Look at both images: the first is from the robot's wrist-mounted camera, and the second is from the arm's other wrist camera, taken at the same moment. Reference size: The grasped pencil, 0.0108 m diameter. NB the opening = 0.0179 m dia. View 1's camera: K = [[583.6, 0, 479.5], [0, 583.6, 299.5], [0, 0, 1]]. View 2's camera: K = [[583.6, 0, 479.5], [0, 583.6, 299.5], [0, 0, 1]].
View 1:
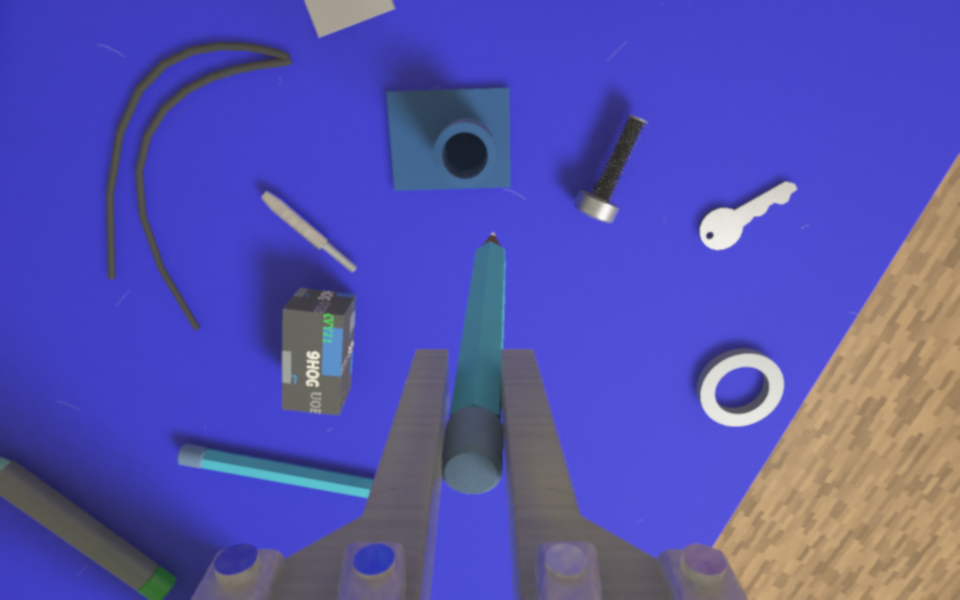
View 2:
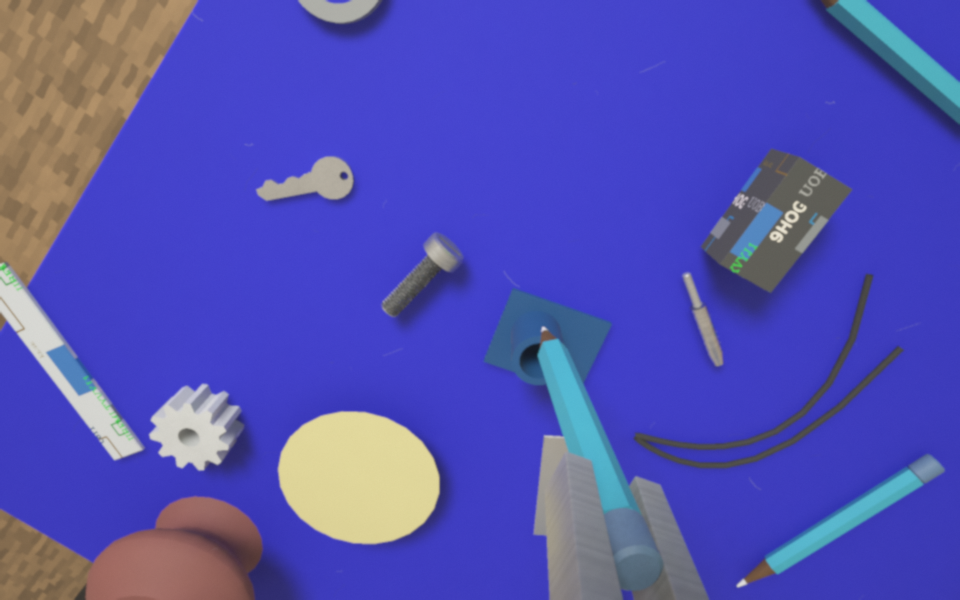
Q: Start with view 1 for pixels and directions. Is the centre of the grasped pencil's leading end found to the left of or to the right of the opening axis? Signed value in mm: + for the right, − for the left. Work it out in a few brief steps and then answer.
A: Leading end at (492, 233), opening at (464, 155)
Gap along the axis ≈ 24.1 mm
Pushed straight in, it lands at (491, 219)
Its miss has a component of 26.6 px to the right
Scale that way ≈ 2.52 px/mm
Offset = 26.6 / 2.52 = 10.6 mm
Final answer: 10.6
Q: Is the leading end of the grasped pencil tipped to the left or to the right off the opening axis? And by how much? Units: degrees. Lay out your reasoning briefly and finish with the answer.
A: Leading end at (492, 233)
50 mm back along its center line: (487, 289)
If it were straight, that would be at (496, 276)
The difference has a component of 8.8 px to the left
At about 3.49 px/mm, that's 8.8 / 3.49 = 2.5 mm
Its tail end leans asin(2.5 / 50) = 3° that way, so its leading end points to the right
Final answer: 3° right
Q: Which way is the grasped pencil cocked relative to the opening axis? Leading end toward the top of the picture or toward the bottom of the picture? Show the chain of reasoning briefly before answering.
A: Leading end at (492, 233)
50 mm back along its center line: (487, 289)
If it were straight, that would be at (496, 276)
The difference has a component of 12.6 px toward the bottom of the picture
At about 3.3 px/mm, that's 12.6 / 3.3 = 3.8 mm
Its tail end leans asin(3.8 / 50) = 4° that way, so its leading end points toward the top of the picture
Final answer: up
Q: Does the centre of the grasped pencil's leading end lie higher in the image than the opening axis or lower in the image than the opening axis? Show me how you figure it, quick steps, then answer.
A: Leading end at (492, 233), opening at (464, 155)
Gap along the axis ≈ 24.1 mm
Pushed straight in, it lands at (491, 219)
Its miss has a component of 63.3 px toward the bottom of the picture
Scale that way ≈ 2.53 px/mm
Offset = 63.3 / 2.53 = 25.0 mm
Final answer: lower
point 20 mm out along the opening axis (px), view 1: (463, 162)
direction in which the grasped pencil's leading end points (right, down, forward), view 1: [0.05, -0.42, 0.91]
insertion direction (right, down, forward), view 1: [0.00, -0.35, 0.94]
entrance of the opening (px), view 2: (539, 361)
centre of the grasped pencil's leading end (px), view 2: (543, 328)
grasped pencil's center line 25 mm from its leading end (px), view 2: (553, 353)
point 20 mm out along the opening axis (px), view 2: (541, 383)
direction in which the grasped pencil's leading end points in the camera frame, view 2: [-0.04, -0.32, 0.95]
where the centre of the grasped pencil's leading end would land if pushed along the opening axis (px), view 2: (539, 305)
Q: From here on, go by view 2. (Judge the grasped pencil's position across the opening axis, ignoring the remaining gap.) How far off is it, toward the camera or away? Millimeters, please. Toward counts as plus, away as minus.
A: +26.9 mm
